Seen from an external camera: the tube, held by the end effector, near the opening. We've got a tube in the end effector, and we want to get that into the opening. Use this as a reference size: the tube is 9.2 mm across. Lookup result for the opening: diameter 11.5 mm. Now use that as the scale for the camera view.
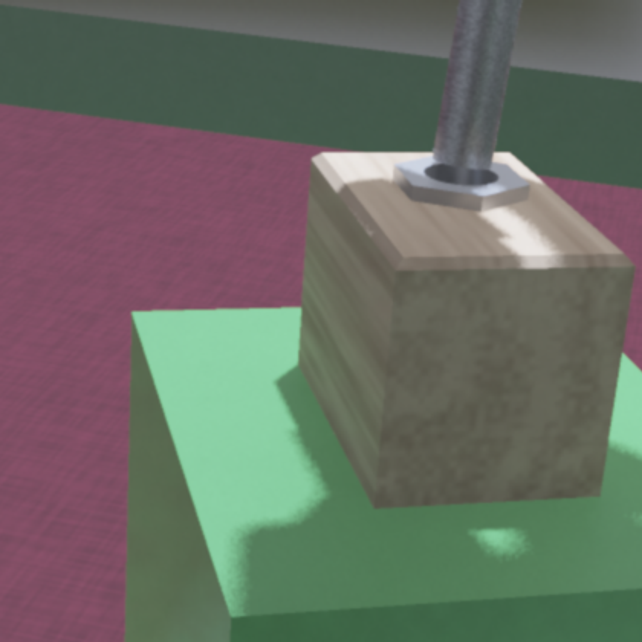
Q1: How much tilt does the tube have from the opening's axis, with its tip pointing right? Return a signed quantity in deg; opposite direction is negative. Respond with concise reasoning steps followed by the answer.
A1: Tip at [461, 162]
20 mm back along its center line: [485, 31]
If it were straight, that would be at [475, 32]
The difference has a component of 9.6 px right
At about 6.73 px/mm, that's 9.6 / 6.73 = 1.4 mm
Its rear end leans asin(1.4 / 20) = 4° that way, so its tip points left
Answer: -4
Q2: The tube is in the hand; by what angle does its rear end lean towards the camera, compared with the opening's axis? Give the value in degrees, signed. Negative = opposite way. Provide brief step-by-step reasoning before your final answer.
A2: If it were straight, the tube would be seen about 74° from end-on
It's seen about 81° from end-on
Its rear end leans 81 - 74 = 7° farther from the camera, so its tip points closer to the camera
Answer: -7
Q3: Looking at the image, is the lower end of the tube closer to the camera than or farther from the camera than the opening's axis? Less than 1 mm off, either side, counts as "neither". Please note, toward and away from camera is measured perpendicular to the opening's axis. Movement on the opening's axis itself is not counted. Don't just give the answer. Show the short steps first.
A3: Tip at [461, 162], opening at [461, 174]
Gap along the axis ≈ 0.8 mm
Pushed straight in, it lands at [461, 167]
Its miss has a component of 6.9 px farther from the camera
Scale that way ≈ 1.86 px/mm
Offset = 6.9 / 1.86 = 3.7 mm
Answer: farther
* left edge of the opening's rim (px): [423, 170]
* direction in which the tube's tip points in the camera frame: [-0.15, 0.94, 0.30]
